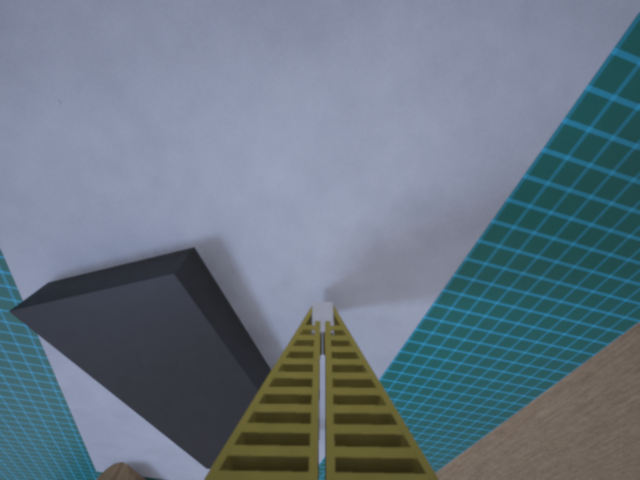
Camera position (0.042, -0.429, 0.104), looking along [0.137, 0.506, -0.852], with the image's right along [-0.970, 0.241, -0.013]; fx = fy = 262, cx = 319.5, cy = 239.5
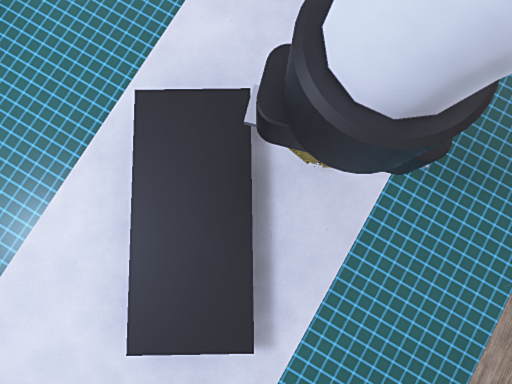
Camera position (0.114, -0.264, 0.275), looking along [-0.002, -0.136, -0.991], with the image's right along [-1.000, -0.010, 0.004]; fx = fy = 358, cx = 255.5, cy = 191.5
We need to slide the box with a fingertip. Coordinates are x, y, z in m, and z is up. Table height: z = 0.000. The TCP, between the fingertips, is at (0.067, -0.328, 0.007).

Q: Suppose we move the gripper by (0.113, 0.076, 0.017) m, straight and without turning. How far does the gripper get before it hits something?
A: About 0.049 m
